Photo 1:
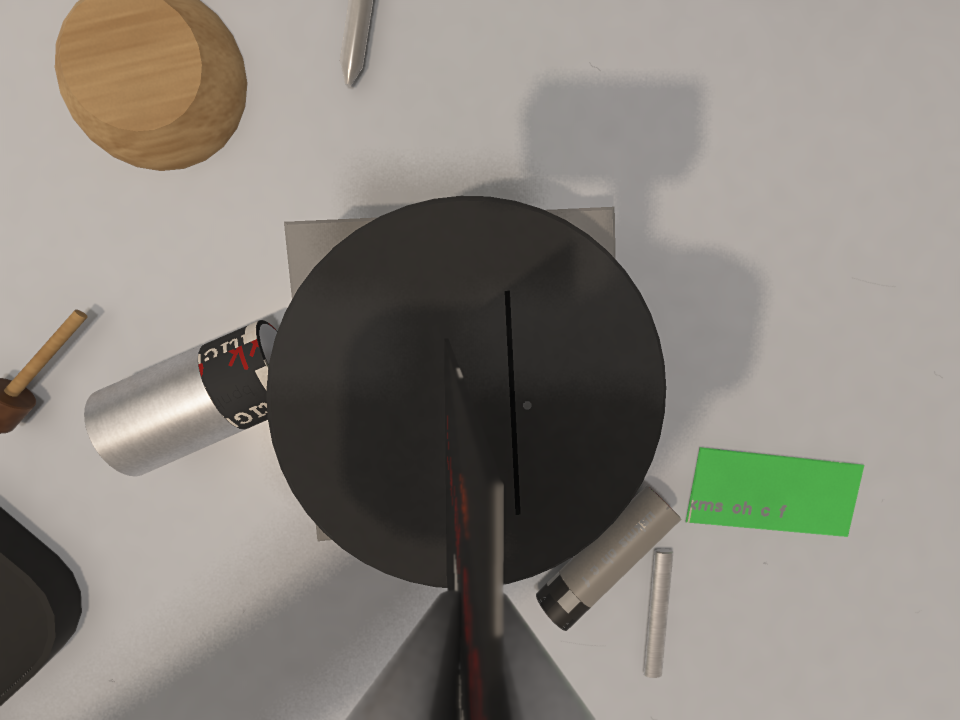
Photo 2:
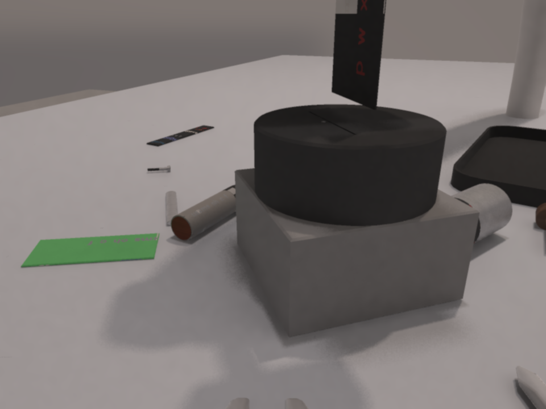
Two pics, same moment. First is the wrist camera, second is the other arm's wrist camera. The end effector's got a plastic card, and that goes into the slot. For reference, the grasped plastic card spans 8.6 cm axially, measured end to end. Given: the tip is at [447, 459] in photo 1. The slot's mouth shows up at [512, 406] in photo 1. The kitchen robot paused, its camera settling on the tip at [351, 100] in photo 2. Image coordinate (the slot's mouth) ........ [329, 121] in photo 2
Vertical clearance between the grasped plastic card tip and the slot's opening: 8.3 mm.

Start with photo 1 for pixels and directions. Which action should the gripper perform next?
Roll the plastic card 3° anticlockwise, as seen from its back end. Move the plastic card 18.2 mm to the right and 4.2 mm toward the viewer. Then guide it straight in.
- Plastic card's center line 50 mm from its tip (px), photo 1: [461, 582]
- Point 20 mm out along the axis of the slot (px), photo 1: [528, 428]
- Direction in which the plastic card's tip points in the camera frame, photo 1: [-0.09, -0.14, 0.99]
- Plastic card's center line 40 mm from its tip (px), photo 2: [357, 17]
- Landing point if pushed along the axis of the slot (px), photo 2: [350, 116]
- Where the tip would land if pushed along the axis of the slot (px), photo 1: [446, 448]

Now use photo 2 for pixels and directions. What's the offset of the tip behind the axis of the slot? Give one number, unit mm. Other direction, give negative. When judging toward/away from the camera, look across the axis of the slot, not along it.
+15.5
